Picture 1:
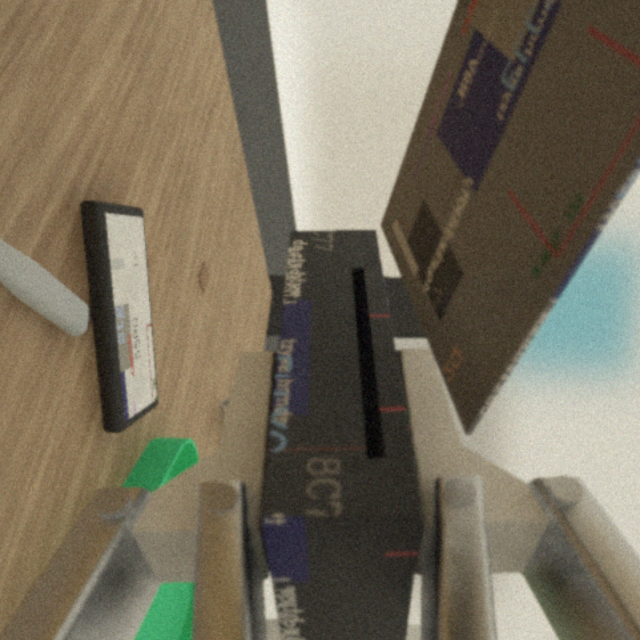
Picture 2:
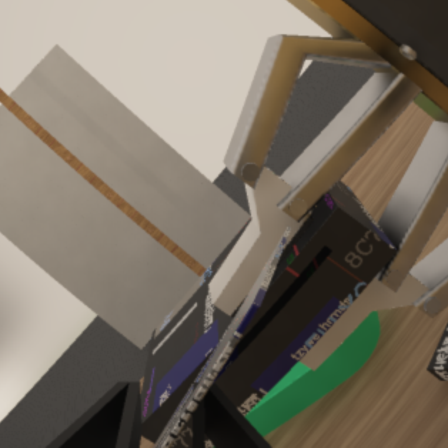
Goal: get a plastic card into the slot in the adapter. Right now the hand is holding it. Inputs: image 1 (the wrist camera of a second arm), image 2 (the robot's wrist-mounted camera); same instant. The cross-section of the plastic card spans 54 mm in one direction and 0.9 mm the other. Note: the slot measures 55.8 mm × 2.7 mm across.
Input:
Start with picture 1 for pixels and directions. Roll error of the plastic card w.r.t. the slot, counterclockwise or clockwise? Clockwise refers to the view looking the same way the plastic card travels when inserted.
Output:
Counterclockwise
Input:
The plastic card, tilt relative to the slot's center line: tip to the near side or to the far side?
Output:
Far side
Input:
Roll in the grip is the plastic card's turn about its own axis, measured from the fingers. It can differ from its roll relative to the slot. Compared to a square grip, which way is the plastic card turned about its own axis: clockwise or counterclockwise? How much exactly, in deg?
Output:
30 degrees clockwise
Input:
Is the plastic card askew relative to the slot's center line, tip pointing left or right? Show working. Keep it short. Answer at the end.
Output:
Tip at (416, 311)
30 mm back along its center line: (495, 133)
If it were straight, that would be at (434, 119)
The difference has a component of 62.2 px right
At about 7.61 px/mm, that's 62.2 / 7.61 = 8.2 mm
Its back end leans asin(8.2 / 30) = 16° that way, so its tip points left
Final answer: Left
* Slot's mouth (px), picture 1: (365, 343)
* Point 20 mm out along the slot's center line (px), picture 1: (367, 235)
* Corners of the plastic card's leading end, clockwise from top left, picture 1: (381, 229), (385, 230), (467, 427), (461, 427)
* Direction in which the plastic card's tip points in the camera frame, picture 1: [-0.26, 0.68, 0.68]
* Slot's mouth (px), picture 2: (257, 328)
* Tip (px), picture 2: (233, 321)
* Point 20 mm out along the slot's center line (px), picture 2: (263, 368)
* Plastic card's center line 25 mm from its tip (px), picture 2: (218, 349)
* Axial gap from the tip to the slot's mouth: 6.7 mm
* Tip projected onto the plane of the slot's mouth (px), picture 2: (233, 309)
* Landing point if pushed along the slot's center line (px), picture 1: (413, 344)
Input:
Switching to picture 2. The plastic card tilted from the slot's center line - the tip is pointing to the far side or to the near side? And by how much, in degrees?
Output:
14 degrees to the far side
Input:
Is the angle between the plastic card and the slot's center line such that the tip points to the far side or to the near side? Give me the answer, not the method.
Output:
Far side
